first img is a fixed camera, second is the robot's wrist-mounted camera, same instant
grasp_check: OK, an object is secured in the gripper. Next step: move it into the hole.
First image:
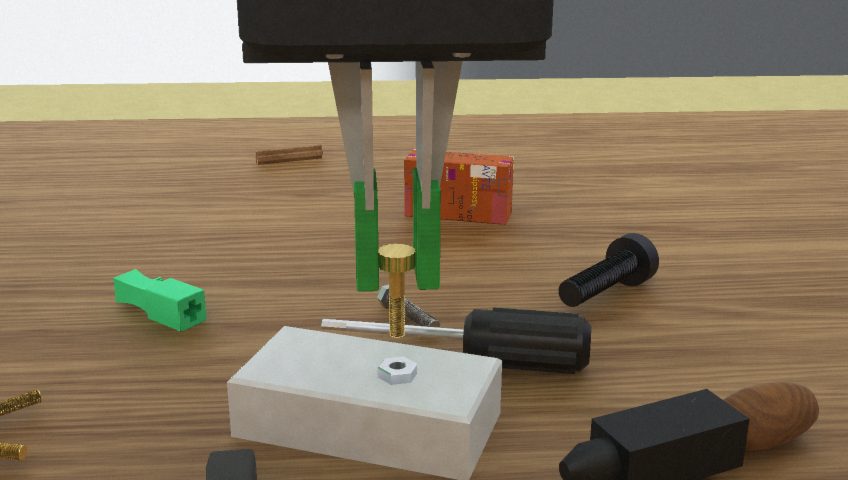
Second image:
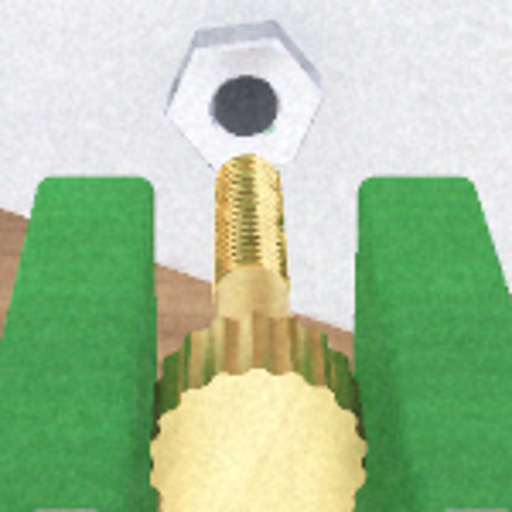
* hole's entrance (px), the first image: (397, 364)
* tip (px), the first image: (397, 334)
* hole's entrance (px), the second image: (245, 109)
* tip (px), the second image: (248, 181)
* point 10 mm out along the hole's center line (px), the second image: (247, 173)
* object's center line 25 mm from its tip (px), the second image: (256, 411)
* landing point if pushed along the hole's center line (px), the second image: (245, 110)
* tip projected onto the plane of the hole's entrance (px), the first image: (397, 365)

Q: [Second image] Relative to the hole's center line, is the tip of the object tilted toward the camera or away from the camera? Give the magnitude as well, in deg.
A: 0°

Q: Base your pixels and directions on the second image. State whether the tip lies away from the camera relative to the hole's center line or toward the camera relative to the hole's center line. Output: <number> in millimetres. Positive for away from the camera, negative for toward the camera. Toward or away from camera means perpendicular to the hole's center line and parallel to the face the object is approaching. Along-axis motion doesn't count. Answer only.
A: 0.1

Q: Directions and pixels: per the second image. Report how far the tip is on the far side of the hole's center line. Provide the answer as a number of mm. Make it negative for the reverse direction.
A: 0.1
